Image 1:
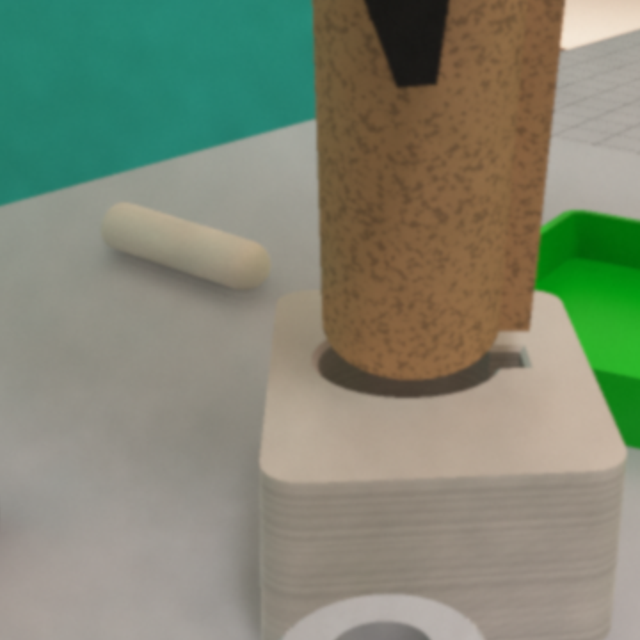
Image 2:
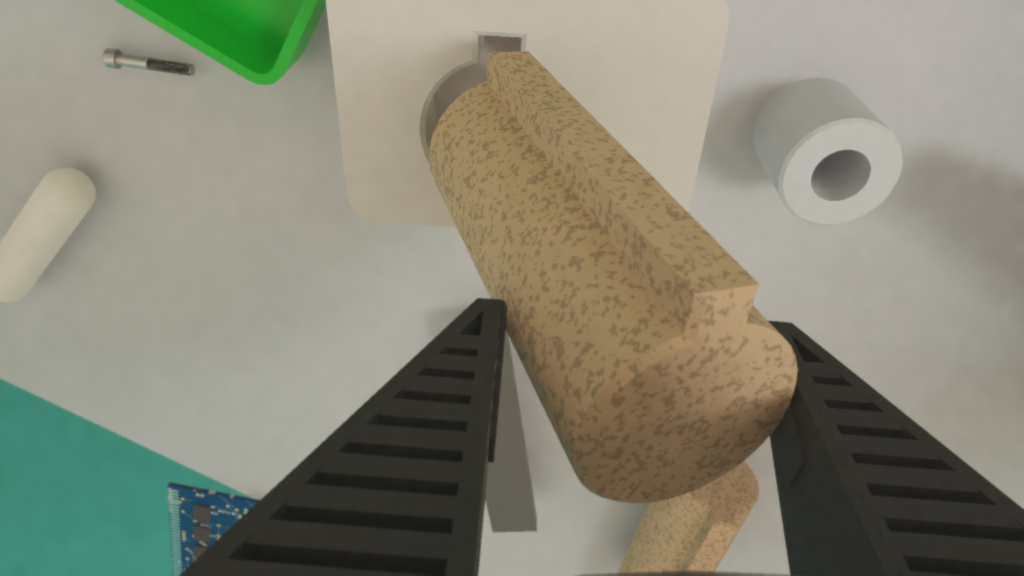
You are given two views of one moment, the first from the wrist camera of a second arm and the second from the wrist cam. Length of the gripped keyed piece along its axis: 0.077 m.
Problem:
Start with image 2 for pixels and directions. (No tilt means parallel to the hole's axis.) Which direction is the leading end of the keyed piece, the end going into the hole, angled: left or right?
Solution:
left

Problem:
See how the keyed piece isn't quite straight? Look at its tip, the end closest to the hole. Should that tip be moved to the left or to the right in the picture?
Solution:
Right

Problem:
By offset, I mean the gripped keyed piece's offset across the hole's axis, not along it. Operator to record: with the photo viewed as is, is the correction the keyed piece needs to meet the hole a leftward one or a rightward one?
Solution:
Leftward
